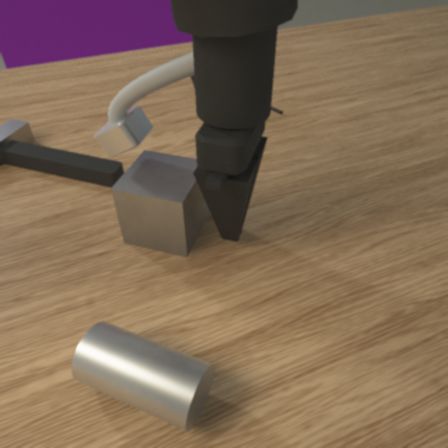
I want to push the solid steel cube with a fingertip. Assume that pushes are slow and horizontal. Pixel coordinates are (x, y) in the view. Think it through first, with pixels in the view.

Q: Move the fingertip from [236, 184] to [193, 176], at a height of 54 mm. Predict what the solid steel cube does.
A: Center of mass: [165, 202]
Looking along the push, its line passes 16 mm right of the center of mass.
Pushing on the right turns it counterclockwise.
Answer: It slides, and turns counterclockwise by about 5° (seen from above).
